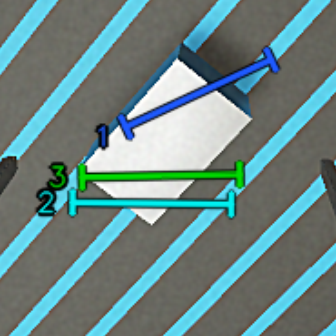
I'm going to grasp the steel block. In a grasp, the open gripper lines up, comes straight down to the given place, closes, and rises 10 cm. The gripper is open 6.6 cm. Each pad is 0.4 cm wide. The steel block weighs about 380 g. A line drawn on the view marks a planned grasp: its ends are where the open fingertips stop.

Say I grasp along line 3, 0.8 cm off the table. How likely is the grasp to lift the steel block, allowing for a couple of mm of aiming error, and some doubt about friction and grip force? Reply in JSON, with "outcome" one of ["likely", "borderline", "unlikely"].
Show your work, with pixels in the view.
Open fingertips: [82, 177] and [239, 174]
Way in: clear.
The fingers overlap it by 1.5 cm from their tips.
They meet a corner or a slope.
That's too steep for friction to hold.
Answer: {"outcome": "unlikely"}
